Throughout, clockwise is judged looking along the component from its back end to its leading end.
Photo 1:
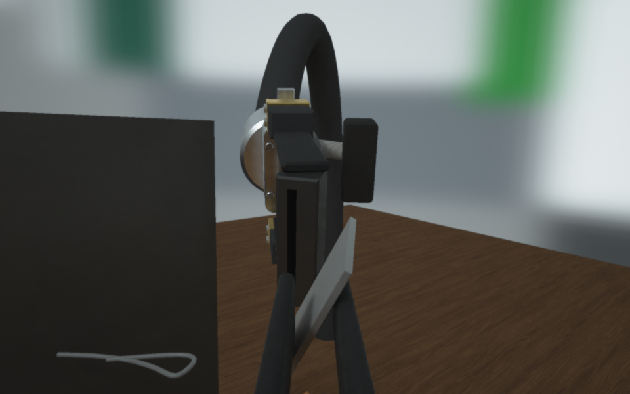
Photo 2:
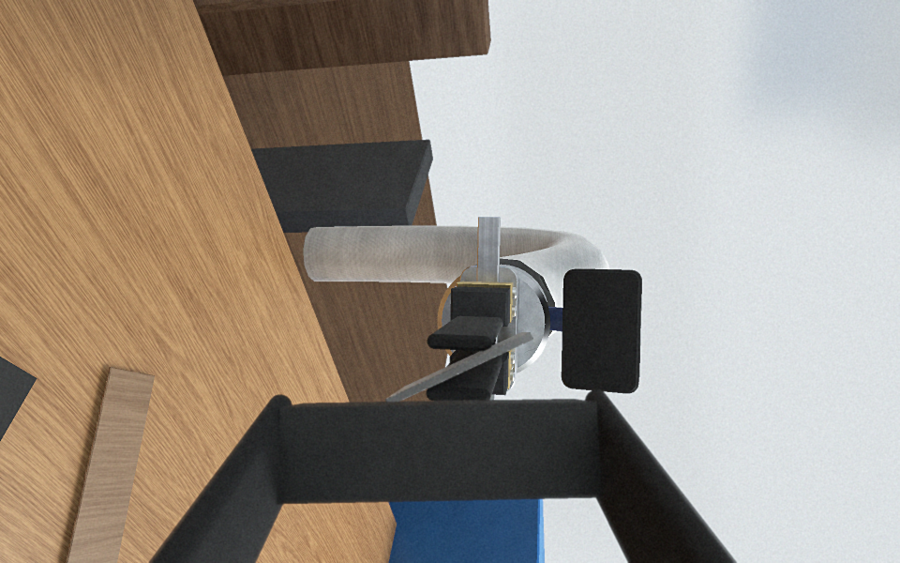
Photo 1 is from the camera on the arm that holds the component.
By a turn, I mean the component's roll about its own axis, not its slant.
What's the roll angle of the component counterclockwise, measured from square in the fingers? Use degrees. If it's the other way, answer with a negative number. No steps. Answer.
-26
